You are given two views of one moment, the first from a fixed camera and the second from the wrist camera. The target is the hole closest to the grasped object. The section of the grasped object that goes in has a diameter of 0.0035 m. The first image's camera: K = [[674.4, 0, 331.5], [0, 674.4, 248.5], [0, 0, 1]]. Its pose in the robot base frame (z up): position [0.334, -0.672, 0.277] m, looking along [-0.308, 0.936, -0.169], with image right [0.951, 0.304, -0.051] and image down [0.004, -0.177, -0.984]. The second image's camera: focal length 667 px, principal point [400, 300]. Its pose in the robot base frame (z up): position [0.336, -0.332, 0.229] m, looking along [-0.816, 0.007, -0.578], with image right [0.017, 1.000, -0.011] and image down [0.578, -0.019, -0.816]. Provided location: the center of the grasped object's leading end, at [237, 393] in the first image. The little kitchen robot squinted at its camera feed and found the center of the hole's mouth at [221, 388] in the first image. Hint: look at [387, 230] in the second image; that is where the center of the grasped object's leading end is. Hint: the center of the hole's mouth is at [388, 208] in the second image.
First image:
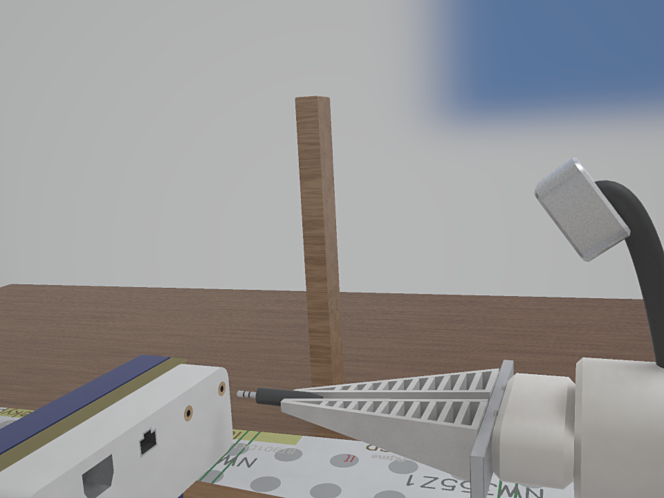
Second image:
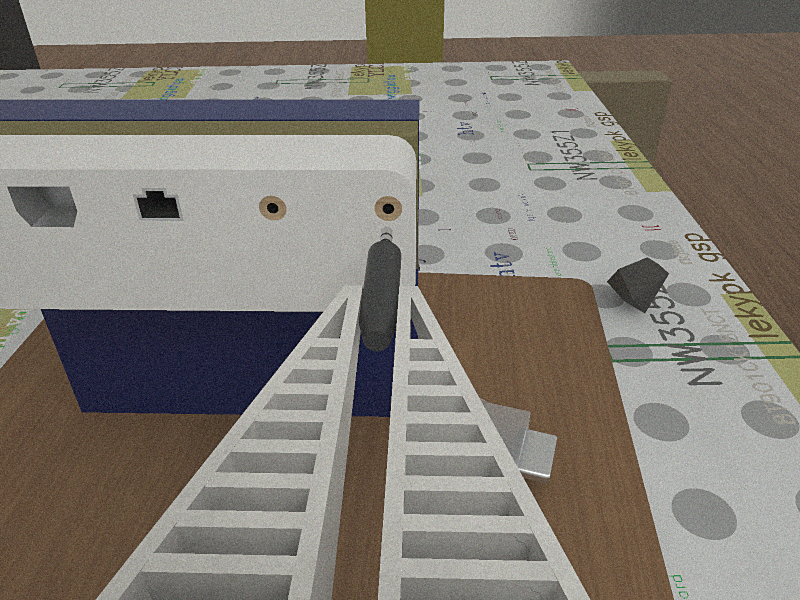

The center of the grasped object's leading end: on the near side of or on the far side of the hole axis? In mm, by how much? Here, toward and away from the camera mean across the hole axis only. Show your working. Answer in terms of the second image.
The second image: tip at [387, 230], hole at [388, 208]
The first image: tip at [237, 393], hole at [221, 388]
Let g be the gap along the axis, d the offset away from the second image's camera, and s the offset to the right in the second image
s ≈ 0.2 mm
In the second image it looks 6.6 mm out along the axis: 0.46 g + 0.89 d = 6.6
In the first image it looks 9.5 mm out along the axis: 0.87 g + 0.15 d + 0.46 s = 9.5
Solving: g = 10.5 mm, d = 2.0 mm
=> far side, 2.0 mm
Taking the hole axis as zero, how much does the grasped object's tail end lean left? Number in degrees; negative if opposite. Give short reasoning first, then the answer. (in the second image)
Tip at [387, 230]
50 mm back along its center line: [377, 333]
If it were straight, that would be at [377, 333]
The difference has a component of 0.0 px left
At about 4.18 px/mm, that's 0.0 / 4.18 = 0.0 mm
Its tail end leans asin(0.0 / 50) = 0° that way
=> 0
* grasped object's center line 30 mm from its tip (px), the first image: [284, 398]
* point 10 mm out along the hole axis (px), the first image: [236, 390]
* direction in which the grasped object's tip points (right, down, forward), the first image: [-0.94, -0.01, 0.35]
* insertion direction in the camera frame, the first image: [-0.94, -0.01, 0.35]
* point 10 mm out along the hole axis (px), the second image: [386, 224]
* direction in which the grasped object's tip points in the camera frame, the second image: [0.03, -0.58, 0.82]
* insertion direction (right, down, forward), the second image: [0.03, -0.58, 0.82]
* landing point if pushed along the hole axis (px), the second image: [388, 214]
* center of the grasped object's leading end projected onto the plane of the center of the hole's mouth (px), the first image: [222, 391]
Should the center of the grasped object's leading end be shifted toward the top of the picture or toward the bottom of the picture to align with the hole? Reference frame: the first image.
up
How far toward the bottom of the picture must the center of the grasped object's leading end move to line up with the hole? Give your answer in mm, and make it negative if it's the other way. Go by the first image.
-1.8
